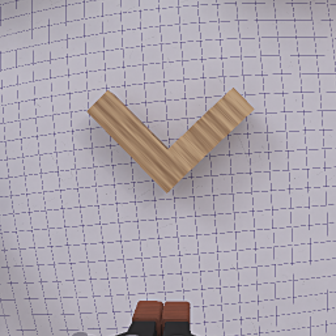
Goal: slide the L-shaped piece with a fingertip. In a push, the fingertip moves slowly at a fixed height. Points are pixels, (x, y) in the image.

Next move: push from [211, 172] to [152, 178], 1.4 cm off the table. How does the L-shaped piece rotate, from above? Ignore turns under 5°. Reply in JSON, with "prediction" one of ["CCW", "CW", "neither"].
{"prediction": "CW"}
